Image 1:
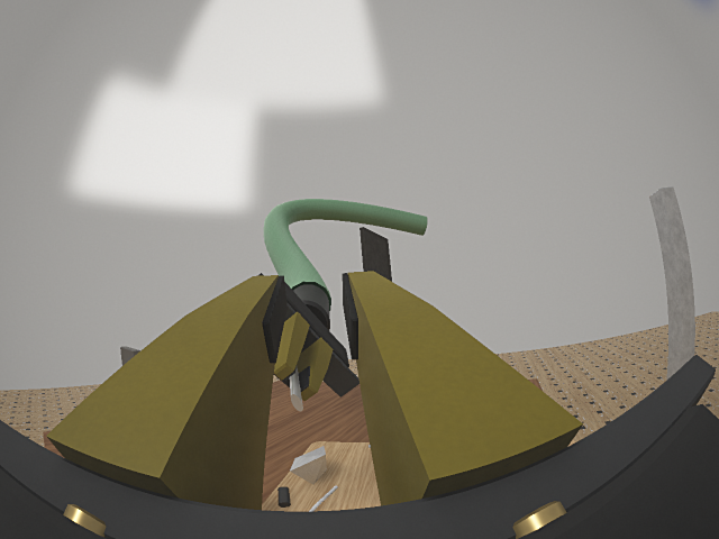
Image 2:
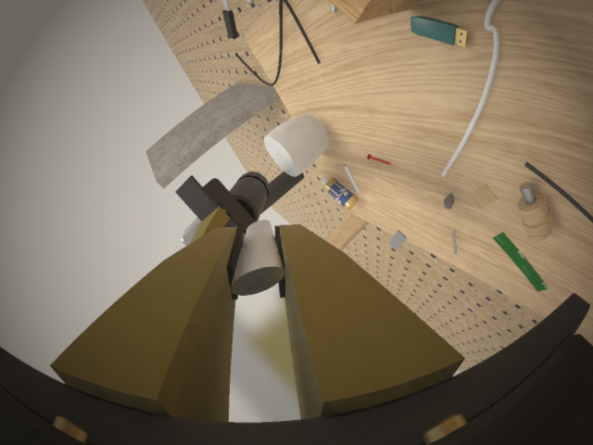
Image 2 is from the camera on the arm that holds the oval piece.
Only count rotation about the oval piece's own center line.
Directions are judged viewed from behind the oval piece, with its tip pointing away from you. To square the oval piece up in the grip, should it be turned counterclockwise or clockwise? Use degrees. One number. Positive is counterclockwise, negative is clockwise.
-19
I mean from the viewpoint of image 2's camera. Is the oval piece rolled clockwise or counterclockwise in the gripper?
counterclockwise
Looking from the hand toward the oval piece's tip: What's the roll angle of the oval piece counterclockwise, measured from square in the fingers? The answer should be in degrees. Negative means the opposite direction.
19
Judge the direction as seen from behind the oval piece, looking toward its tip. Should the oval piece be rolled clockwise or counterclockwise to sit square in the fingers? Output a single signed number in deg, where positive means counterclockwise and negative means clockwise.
-19
